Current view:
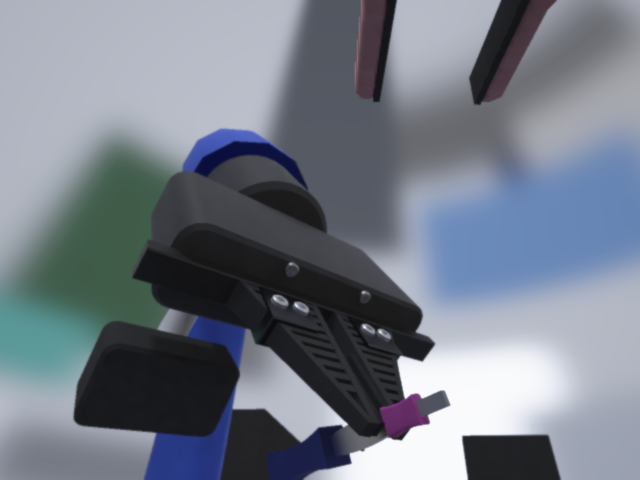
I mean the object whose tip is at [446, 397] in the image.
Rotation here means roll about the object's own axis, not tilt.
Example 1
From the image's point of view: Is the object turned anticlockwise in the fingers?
yes

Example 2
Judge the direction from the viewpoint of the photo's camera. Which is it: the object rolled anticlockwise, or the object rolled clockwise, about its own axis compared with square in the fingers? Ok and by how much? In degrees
11 degrees anticlockwise

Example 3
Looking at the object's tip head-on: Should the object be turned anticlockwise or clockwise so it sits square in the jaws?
clockwise
